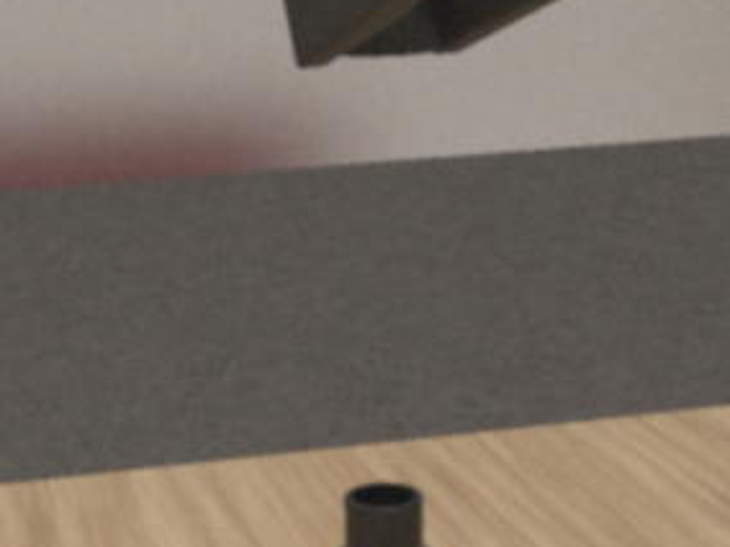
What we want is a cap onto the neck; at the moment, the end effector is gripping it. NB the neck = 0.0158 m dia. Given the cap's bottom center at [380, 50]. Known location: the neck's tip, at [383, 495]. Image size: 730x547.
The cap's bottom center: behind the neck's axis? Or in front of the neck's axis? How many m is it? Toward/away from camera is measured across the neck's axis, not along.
In front, 0.001 m
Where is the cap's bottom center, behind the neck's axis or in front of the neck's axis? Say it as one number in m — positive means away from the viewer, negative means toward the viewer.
-0.001
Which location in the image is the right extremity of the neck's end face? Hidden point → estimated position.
[423, 495]
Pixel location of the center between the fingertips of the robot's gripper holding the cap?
[371, 10]
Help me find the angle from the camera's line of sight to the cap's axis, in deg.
84°
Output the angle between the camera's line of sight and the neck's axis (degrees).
69°
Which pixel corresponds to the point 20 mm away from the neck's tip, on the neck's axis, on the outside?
[382, 399]
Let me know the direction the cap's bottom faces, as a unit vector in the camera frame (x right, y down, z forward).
[0.04, 0.94, 0.35]
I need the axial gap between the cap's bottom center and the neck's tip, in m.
0.086 m
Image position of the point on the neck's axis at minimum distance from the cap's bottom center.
[378, 49]
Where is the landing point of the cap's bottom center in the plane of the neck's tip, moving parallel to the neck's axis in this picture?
[385, 496]
